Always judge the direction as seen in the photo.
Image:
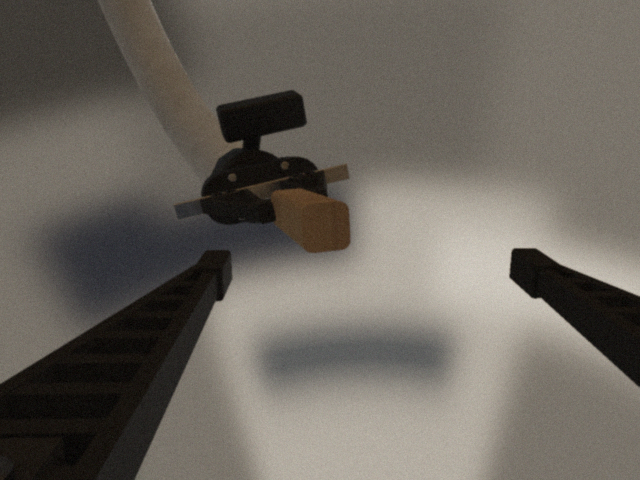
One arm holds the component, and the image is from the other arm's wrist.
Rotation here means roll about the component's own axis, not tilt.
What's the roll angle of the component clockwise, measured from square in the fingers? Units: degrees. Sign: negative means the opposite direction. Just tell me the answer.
9
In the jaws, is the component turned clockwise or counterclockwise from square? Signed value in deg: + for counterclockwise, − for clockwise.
-9
